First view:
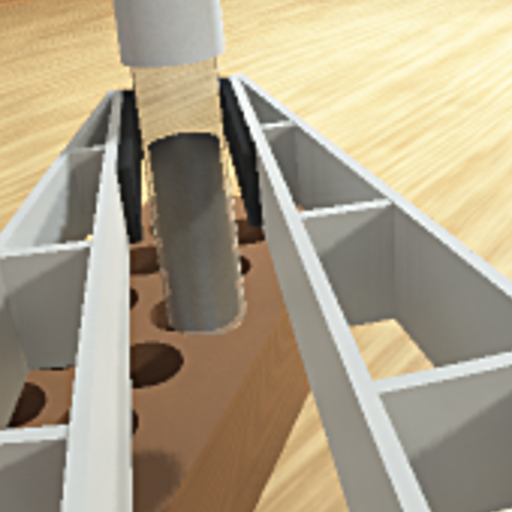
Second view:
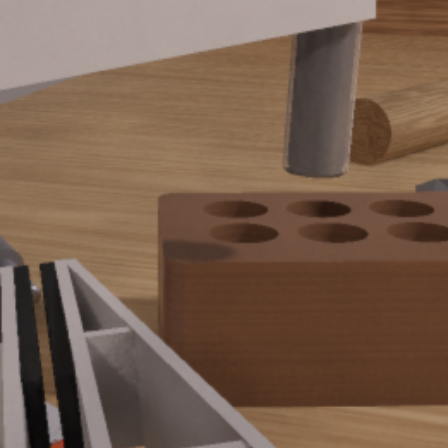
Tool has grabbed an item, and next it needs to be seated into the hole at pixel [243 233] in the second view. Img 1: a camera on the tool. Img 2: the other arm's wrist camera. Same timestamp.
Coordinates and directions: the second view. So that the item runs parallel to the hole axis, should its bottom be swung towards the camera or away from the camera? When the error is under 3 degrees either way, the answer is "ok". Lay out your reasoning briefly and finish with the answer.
If it were straight, the item would be seen about 77° from end-on
It's seen about 78° from end-on
Its back end leans 78 - 77 = 1° away from the camera, so its bottom points towards the camera
=> ok
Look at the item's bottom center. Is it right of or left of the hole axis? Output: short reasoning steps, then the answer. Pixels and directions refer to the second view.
Bottom at [314, 171], hole at [243, 233]
Gap along the axis ≈ 21.4 mm
Pushed straight in, it lands at [310, 259]
Its miss has a component of 67.6 px right
Scale that way ≈ 4.02 px/mm
Offset = 67.6 / 4.02 = 16.8 mm
=> right
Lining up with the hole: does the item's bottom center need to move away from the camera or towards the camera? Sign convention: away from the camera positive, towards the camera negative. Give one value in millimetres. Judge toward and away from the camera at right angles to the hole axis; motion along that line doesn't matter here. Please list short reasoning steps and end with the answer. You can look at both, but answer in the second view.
The second view: bottom at [314, 171], hole at [243, 233]
The first view: bottom at [207, 319], hole at [96, 426]
Let g be the gap along the axis, d the offset away from the second view's camera, and s the offset to the right in the second view
s ≈ 16.8 mm
In the second view it looks 14.6 mm out along the axis: 0.96 g + 0.28 d - 0.01 s = 14.6
In the first view it looks 26.3 mm across the axis (right is positive): -0.7 d + 0.72 s = 26.3
Solving: g = 21.3 mm, d = -20.3 mm
=> 20.3
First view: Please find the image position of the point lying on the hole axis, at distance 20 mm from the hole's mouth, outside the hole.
[76, 348]
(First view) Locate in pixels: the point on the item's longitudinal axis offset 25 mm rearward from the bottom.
[191, 202]
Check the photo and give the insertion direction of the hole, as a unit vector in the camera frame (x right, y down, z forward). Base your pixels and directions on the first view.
[0.09, 0.95, 0.31]
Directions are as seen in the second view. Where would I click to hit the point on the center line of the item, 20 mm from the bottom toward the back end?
[322, 84]
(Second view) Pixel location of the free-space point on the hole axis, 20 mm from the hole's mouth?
[245, 156]
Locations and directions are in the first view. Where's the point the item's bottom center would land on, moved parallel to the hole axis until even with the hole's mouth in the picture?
[220, 403]
